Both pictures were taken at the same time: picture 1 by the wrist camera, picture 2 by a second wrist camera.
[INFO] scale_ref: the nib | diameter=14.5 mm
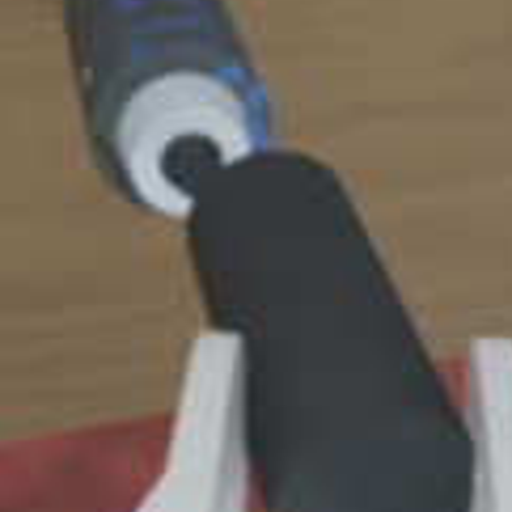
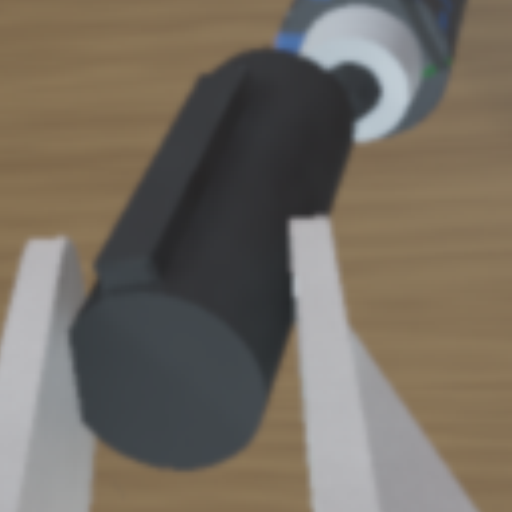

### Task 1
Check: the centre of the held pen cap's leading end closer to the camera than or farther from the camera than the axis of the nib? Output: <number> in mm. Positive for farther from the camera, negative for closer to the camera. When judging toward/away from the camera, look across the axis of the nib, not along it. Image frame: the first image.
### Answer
3.7
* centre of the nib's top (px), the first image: (198, 182)
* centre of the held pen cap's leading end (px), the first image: (268, 224)
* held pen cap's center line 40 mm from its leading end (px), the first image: (358, 450)
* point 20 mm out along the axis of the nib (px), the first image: (229, 275)
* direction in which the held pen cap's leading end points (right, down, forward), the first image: [-0.22, -0.45, 0.86]
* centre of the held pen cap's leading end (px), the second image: (276, 120)
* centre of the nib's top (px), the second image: (344, 109)
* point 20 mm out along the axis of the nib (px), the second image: (312, 197)
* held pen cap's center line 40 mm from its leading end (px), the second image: (184, 330)
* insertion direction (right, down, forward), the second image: [0.26, -0.44, 0.86]
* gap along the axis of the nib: 7.1 mm
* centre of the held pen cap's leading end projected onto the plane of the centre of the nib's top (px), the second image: (288, 92)
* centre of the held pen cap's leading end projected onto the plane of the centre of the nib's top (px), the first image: (256, 193)
